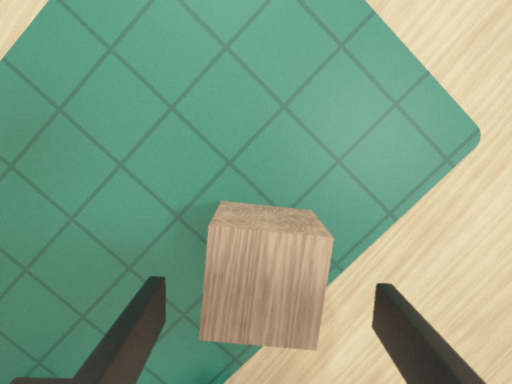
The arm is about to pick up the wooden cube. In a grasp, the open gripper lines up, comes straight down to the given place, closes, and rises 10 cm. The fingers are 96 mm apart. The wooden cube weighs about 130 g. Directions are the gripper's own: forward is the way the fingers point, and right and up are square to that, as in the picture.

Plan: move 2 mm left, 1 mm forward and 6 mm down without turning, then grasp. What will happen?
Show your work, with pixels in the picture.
Open fingertips: (163, 308) and (365, 314)
Their height above the table: 67 mm
Way in: clear.
Between the pads: nothing. They close 7 mm short of it.
Answer: The fingers miss it, and close on air.

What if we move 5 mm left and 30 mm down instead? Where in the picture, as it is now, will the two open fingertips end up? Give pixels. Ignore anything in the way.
(156, 355) and (355, 360)

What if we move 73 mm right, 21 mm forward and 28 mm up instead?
(318, 232) and (502, 238)

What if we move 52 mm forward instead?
(189, 256) and (342, 261)

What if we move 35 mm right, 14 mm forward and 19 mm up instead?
(245, 251) and (435, 257)
